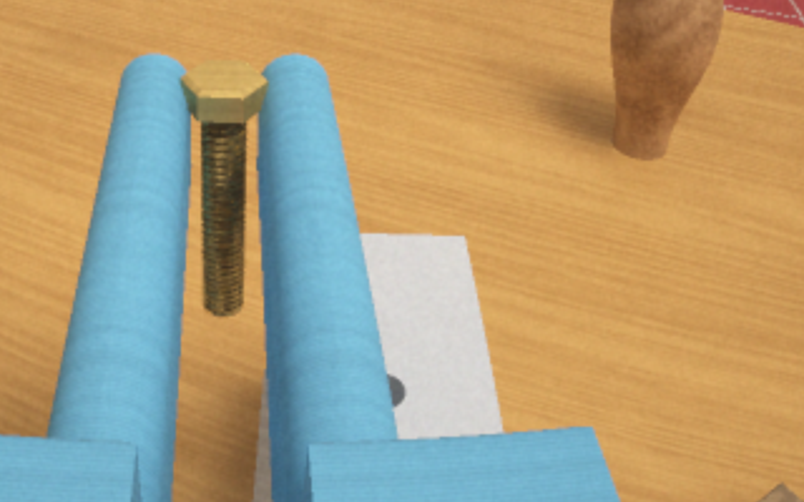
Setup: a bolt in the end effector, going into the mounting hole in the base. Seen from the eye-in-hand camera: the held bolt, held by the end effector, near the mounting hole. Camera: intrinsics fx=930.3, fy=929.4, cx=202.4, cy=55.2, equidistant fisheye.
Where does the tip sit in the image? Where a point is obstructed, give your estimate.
[223, 304]
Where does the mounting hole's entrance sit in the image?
[379, 391]
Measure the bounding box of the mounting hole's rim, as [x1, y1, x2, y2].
[353, 372, 405, 409]
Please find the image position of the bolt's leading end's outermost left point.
[202, 303]
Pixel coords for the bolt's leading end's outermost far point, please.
[225, 291]
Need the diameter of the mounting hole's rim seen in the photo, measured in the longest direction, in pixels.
52 px
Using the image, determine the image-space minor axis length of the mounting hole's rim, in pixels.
37 px
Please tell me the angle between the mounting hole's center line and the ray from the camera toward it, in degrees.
44°
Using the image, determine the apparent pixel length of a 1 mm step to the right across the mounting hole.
7.6
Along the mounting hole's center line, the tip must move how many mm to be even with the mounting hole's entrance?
1.2 mm
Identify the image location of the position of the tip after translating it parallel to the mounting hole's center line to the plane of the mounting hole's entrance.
[222, 311]
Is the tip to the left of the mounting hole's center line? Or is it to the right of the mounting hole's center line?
left
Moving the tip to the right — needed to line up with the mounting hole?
yes
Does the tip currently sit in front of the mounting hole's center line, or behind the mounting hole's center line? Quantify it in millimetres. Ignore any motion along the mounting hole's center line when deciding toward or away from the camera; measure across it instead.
behind, 14.0 mm
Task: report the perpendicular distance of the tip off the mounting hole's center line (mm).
26.2 mm
